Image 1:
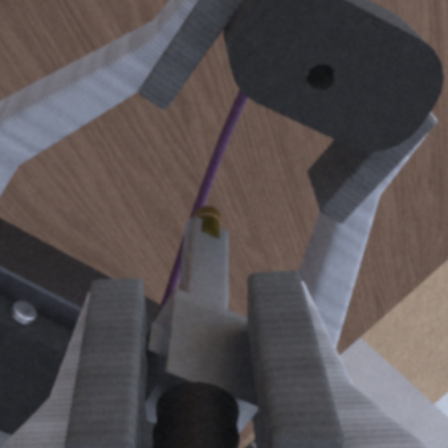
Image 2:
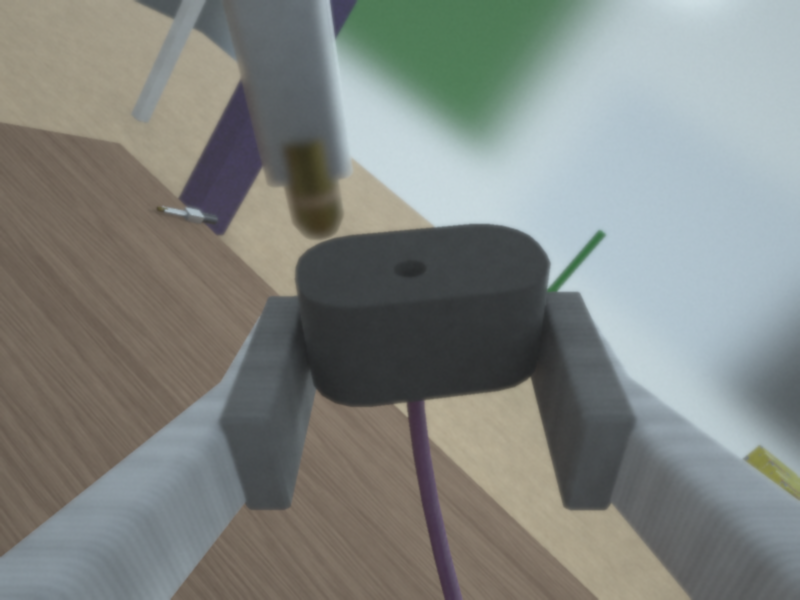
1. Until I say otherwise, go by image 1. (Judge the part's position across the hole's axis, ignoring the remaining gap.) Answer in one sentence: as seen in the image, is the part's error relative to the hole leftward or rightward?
Its error is leftward.
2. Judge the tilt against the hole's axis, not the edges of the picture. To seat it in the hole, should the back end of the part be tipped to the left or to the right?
right
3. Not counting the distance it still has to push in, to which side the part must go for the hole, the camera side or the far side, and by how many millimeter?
To the camera side, 8.2 mm.
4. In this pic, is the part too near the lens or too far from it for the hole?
Too far
